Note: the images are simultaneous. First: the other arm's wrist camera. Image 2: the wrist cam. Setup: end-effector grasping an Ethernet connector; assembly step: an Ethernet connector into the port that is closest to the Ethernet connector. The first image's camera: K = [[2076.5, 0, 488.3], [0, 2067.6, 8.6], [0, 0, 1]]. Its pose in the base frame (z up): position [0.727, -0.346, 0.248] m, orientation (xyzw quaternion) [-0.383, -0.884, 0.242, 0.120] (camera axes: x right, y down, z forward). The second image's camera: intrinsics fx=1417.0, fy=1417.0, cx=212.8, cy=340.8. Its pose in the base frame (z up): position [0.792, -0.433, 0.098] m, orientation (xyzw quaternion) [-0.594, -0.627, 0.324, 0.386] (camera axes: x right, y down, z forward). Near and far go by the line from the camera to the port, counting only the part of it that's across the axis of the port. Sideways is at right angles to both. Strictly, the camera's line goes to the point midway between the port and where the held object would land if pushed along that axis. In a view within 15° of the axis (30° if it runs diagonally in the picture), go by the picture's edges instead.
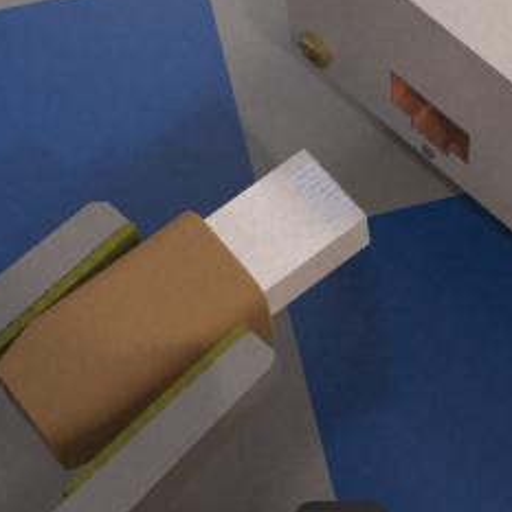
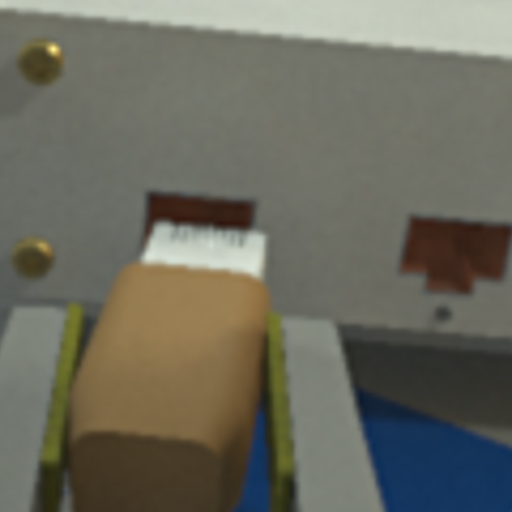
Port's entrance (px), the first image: (430, 117)
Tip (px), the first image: (338, 194)
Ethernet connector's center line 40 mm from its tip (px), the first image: (48, 406)
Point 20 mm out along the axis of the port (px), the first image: (311, 227)
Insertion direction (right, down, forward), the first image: [0.68, -0.62, 0.40]
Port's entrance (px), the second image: (199, 225)
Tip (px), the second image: (209, 256)
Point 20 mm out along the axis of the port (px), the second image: (198, 306)
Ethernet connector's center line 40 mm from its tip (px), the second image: (149, 471)
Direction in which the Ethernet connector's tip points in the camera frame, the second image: [0.12, -0.49, 0.86]
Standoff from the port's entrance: 16.2 mm
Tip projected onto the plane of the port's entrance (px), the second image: (209, 194)
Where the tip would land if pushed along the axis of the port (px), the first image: (435, 105)

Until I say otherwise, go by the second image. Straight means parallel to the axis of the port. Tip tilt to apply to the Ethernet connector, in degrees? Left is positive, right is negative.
+7°

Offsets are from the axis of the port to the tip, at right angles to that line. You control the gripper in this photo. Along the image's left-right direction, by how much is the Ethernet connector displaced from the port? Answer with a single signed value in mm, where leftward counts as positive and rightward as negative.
-1.2 mm

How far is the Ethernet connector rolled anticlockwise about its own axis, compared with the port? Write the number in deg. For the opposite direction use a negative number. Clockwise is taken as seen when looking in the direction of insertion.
+3

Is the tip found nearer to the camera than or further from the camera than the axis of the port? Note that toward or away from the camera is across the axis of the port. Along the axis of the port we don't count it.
Nearer

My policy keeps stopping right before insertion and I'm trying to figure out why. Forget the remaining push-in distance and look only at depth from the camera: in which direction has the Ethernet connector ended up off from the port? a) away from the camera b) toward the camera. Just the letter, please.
b
